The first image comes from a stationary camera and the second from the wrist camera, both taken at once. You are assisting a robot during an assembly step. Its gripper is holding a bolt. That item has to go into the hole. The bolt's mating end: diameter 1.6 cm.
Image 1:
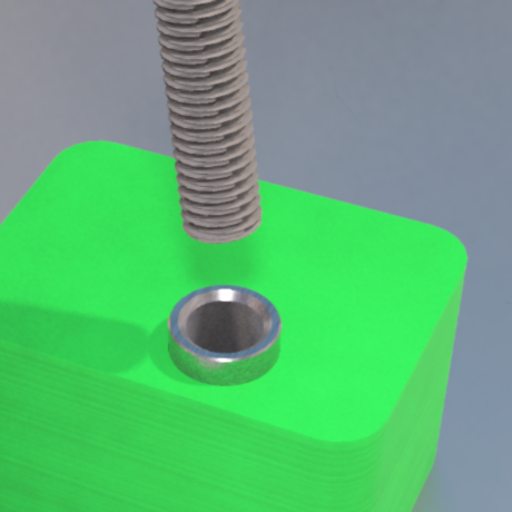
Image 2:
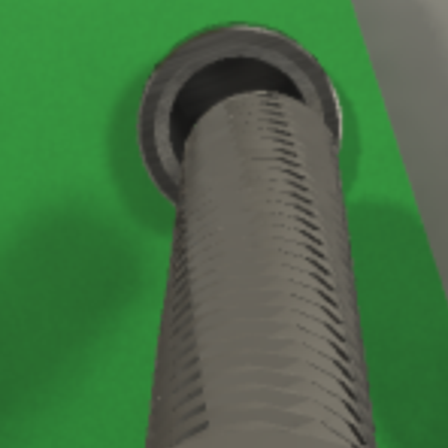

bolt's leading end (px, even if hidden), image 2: [260, 163]
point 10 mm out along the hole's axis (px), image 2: [242, 140]
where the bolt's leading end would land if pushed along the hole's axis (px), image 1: [220, 324]

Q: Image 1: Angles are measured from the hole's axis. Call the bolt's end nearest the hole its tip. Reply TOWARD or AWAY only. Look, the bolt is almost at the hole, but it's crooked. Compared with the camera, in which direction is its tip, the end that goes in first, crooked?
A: TOWARD

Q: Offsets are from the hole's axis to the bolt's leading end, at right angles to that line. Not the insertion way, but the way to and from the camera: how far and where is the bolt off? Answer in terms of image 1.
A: 1.0 mm too close to the camera

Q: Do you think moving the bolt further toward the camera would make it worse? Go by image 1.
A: Yes

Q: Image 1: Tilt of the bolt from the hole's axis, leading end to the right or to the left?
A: right

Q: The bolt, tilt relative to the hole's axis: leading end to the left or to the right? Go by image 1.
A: right
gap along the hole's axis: 26.8 mm
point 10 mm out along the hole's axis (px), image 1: [225, 285]
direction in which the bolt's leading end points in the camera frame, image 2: [0.00, -0.33, 0.94]

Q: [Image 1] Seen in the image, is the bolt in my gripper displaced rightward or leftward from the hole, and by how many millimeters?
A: Leftward, 0.9 mm

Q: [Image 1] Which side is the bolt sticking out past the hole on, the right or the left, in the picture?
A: left
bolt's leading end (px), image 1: [222, 224]
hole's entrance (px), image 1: [224, 321]
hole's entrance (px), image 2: [239, 129]
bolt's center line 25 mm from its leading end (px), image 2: [260, 259]
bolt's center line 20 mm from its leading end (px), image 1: [212, 133]
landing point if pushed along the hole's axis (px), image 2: [251, 129]

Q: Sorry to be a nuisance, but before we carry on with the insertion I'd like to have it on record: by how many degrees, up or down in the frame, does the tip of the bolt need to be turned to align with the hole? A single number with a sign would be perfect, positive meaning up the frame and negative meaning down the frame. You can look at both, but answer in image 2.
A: -11.0°

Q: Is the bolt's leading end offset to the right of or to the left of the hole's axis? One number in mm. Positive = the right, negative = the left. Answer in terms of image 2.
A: 1.3

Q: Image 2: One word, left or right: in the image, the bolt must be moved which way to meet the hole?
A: left
